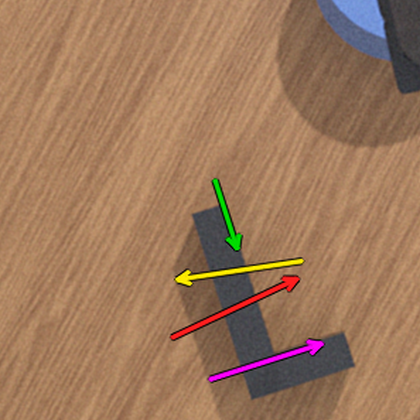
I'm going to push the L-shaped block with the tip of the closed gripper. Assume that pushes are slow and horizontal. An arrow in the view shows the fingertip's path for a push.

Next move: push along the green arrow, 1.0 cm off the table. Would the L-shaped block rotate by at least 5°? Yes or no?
No

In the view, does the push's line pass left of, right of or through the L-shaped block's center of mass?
Through it

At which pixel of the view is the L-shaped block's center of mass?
(259, 316)

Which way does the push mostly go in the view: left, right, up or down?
down

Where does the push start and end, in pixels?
From (215, 180) to (237, 248)
